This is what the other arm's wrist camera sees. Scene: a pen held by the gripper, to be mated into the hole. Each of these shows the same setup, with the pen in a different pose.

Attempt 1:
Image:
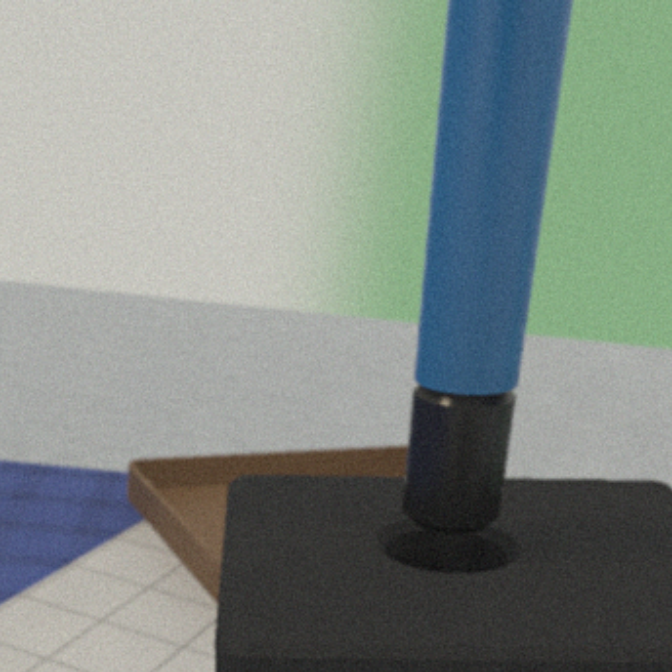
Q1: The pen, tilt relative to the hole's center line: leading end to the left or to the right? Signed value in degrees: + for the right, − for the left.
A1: 0.0
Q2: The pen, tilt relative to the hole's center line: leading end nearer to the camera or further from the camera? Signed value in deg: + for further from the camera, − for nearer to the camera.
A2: 0.0
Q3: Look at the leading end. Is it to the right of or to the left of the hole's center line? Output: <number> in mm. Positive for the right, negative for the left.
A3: 0

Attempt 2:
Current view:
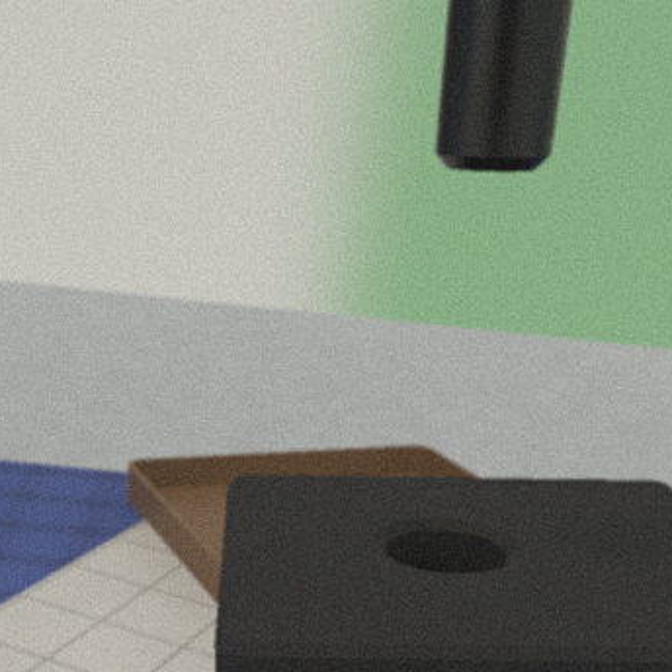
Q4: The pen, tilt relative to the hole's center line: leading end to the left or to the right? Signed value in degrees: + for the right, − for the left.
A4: 0.1
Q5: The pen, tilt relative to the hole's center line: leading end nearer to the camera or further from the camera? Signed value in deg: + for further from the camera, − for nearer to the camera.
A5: -0.1
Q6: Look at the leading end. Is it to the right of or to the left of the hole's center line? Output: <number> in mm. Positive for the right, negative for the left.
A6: 0

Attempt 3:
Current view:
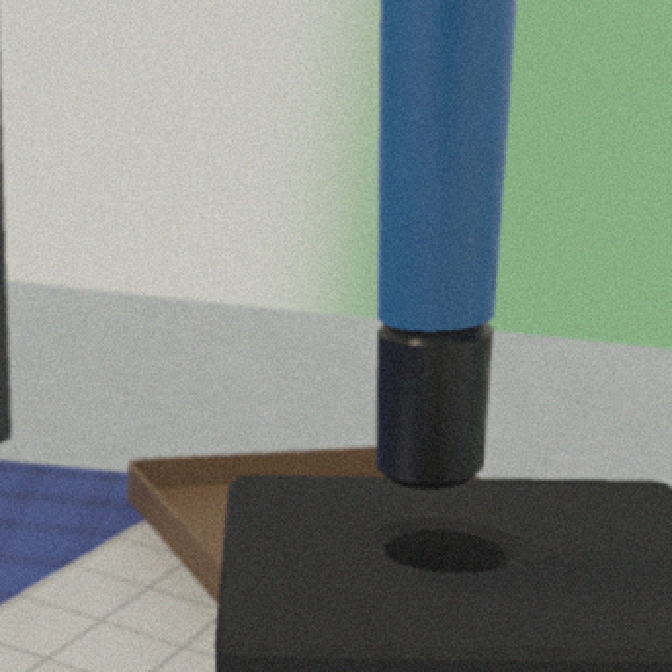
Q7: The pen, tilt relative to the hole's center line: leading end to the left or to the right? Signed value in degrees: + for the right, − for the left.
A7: 3.4
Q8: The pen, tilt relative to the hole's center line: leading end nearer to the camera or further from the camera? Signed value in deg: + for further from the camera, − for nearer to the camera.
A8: 2.8
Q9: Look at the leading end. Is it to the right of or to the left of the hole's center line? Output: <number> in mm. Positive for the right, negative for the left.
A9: -2

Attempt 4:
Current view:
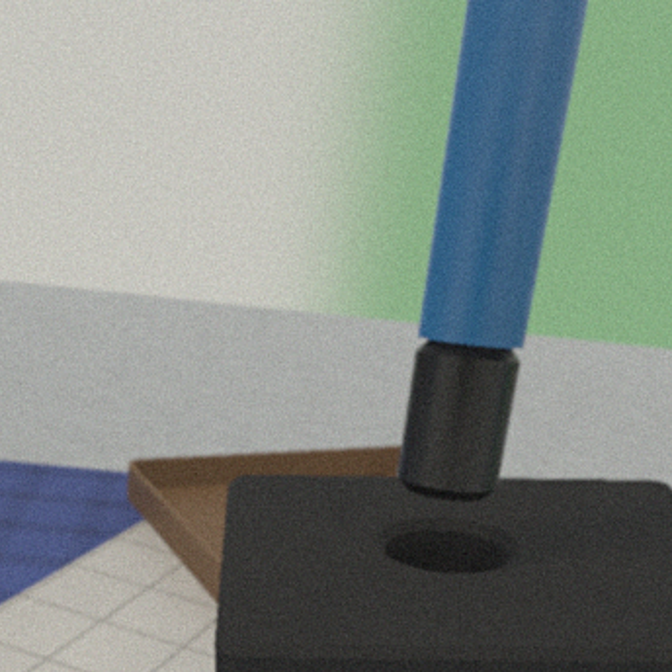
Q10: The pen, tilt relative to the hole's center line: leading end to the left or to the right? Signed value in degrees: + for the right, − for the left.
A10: -3.0
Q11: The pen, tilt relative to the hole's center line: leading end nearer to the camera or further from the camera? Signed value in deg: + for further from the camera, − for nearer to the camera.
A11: -9.6
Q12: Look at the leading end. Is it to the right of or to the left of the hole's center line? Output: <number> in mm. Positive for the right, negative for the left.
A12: -1

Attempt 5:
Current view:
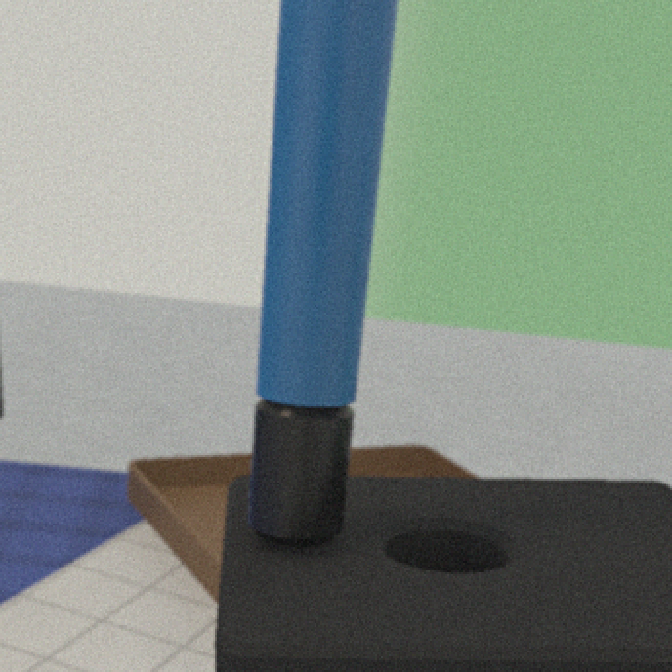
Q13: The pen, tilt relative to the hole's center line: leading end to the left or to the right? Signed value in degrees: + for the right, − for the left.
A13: -2.4
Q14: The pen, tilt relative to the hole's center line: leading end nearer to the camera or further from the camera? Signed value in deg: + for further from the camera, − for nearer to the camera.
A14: -4.9
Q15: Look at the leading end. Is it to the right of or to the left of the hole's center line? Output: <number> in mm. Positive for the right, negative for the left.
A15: -14

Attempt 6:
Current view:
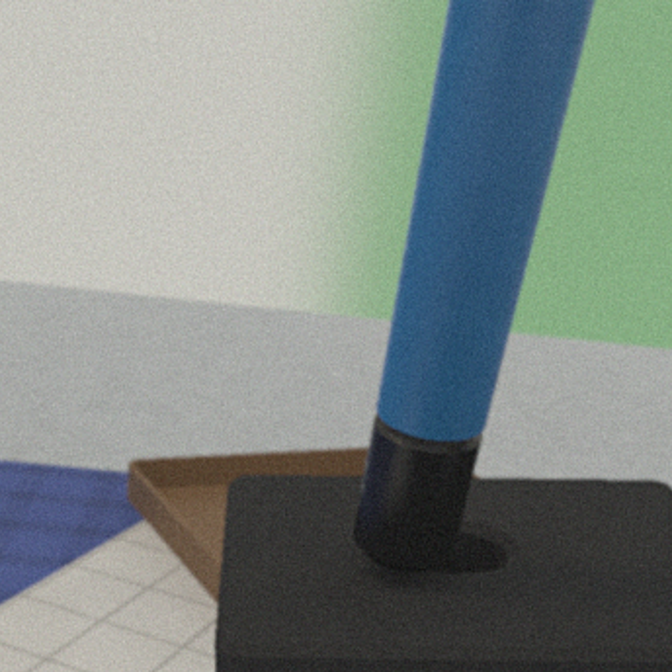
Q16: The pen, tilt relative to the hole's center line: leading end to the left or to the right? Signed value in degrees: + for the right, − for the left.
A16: -6.3
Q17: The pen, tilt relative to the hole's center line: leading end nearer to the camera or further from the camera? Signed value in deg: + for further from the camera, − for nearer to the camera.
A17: 8.3
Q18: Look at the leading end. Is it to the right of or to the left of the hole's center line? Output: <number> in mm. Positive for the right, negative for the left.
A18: -4

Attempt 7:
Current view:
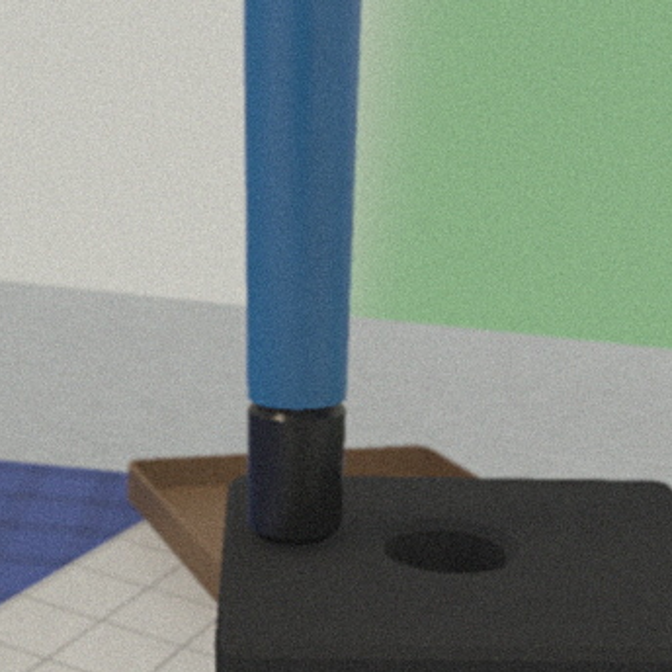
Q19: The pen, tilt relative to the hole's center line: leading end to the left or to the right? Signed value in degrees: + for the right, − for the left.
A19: 1.2
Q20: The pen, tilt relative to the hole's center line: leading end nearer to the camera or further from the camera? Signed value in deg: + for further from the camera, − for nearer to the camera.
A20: -1.5
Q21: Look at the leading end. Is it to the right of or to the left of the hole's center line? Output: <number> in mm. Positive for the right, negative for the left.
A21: -14

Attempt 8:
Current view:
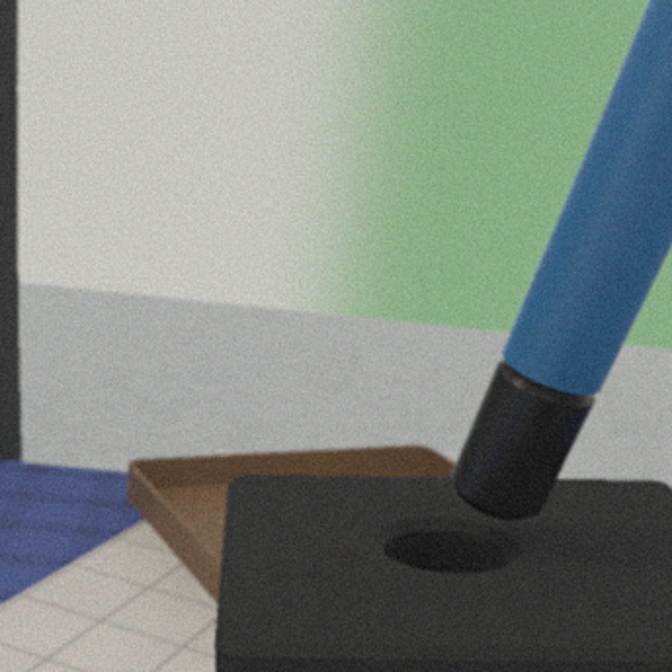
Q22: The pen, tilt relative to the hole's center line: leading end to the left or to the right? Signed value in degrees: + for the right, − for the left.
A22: -15.4
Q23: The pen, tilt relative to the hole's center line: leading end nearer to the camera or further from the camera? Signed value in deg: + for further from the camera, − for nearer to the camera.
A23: 4.6
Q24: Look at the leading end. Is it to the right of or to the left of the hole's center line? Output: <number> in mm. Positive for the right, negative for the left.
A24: 3
